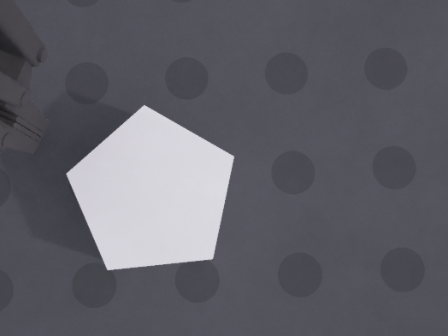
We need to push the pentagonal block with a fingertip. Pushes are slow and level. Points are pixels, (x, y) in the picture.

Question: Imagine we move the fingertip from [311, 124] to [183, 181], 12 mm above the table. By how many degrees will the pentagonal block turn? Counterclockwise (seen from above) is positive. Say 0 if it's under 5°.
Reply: 0
